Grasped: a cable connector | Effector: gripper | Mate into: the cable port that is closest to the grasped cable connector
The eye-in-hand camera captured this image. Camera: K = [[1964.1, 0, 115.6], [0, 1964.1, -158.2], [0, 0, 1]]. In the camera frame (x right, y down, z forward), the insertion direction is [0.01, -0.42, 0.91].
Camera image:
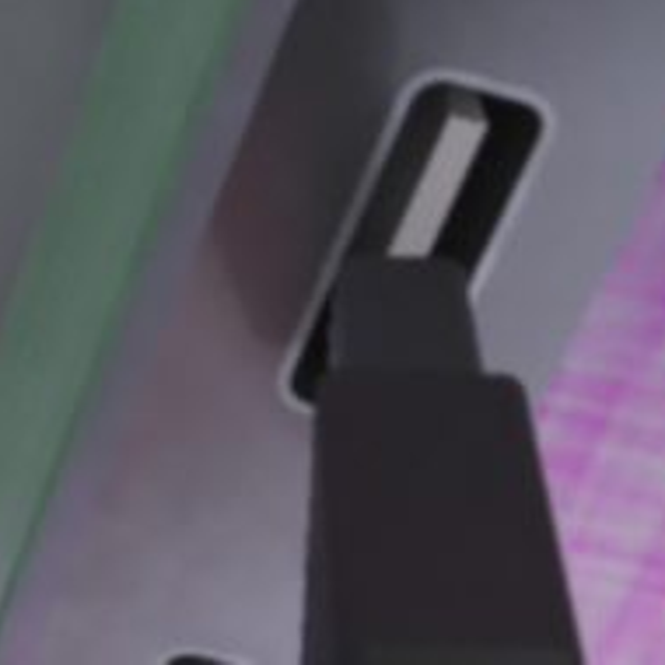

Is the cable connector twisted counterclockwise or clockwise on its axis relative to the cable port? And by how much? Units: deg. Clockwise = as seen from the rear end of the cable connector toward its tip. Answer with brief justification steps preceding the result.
Across its tip, its midline runs from [325, 423] to [452, 428]
Matched to the cable port, that would run from [329, 408] to [448, 442]
So it's rolled about 17° counterclockwise
Answer: counterclockwise, 17°
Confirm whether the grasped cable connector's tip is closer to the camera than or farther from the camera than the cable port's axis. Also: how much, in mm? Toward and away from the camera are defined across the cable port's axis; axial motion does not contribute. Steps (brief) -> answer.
Tip at [388, 425], cable port at [411, 258]
Gap along the axis ≈ 5.9 mm
Pushed straight in, it lands at [376, 352]
Its miss has a component of 87.1 px farther from the camera
Scale that way ≈ 14.8 px/mm
Offset = 87.1 / 14.8 = 5.9 mm
Answer: farther, 5.9 mm
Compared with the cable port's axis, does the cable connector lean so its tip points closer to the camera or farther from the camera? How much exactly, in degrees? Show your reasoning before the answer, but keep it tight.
Tip at [388, 425]
10 mm back along its center line: [404, 562]
If it were straight, that would be at [412, 568]
The difference has a component of 7.1 px closer to the camera
At about 15.76 px/mm, that's 7.1 / 15.76 = 0.5 mm
Its rear end leans asin(0.5 / 10) = 3° that way, so its tip points farther from the camera
Answer: farther, 3°
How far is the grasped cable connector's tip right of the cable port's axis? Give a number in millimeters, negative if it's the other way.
-2.8
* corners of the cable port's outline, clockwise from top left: [422, 72], [553, 109], [402, 428], [280, 397]
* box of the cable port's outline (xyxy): [280, 72, 553, 428]
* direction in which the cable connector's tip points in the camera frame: [0.05, -0.38, 0.92]
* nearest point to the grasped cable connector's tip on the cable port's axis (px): [425, 329]
